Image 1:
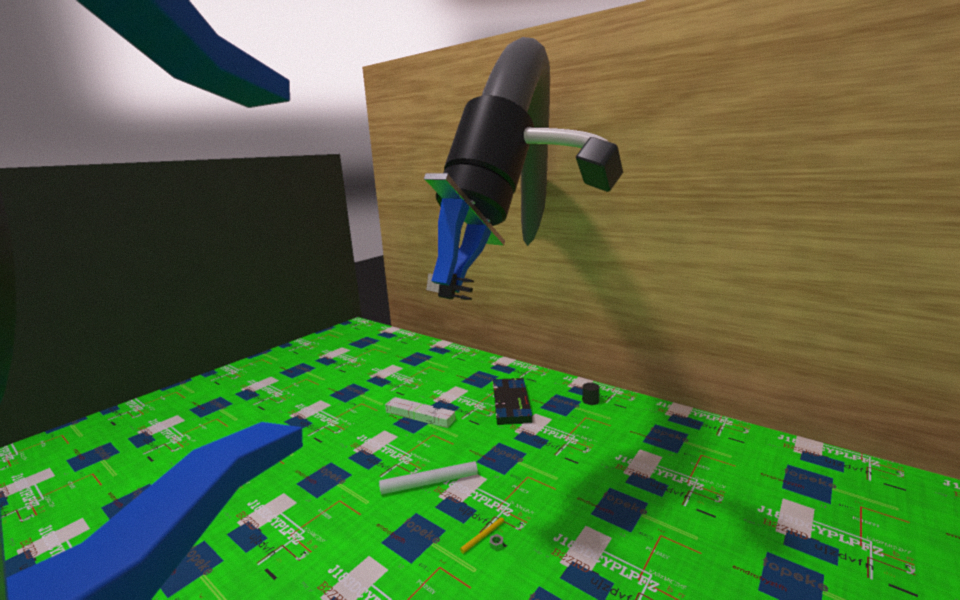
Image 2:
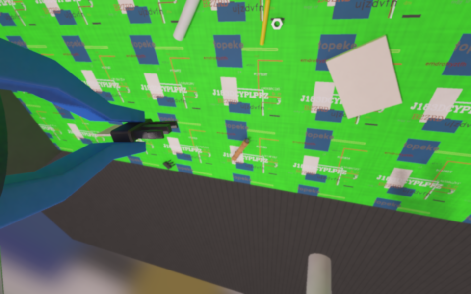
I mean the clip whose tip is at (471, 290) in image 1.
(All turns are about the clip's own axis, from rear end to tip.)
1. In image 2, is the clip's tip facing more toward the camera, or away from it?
Toward
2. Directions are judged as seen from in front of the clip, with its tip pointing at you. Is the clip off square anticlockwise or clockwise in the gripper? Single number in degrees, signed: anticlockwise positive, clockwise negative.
22
